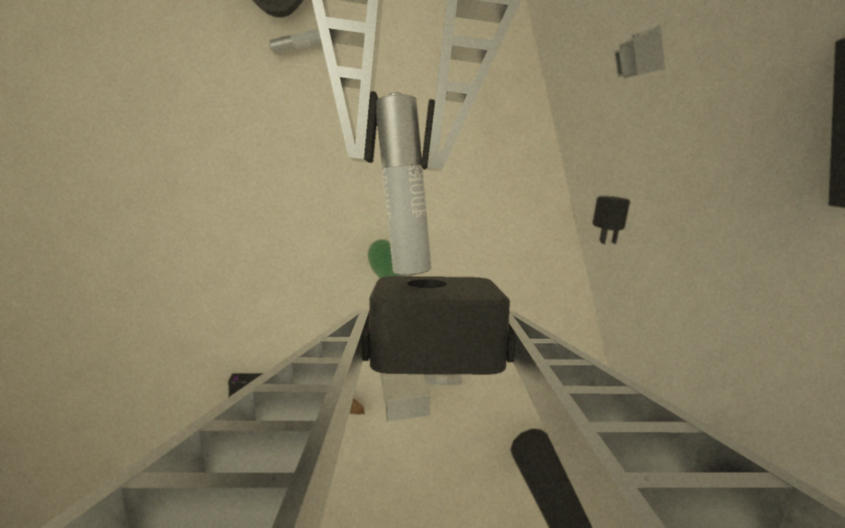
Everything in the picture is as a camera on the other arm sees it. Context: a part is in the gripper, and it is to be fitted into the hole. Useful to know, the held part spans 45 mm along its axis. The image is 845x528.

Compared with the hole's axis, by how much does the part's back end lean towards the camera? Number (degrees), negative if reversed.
2
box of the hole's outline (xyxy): [407, 279, 447, 288]
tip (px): (412, 270)
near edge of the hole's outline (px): (427, 288)
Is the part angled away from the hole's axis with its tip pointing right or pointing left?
right
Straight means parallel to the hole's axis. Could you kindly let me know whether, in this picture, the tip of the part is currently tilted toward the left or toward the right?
The tip is tilted toward the right.
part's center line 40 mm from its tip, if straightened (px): (414, 116)
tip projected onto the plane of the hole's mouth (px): (412, 282)
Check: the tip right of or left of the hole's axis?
left
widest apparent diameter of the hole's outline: 40 px
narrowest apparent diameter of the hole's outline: 9 px
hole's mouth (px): (427, 283)
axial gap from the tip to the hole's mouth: 3.2 mm
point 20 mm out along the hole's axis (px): (428, 209)
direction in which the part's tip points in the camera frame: [0.09, 0.98, 0.20]
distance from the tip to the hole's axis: 4.1 mm
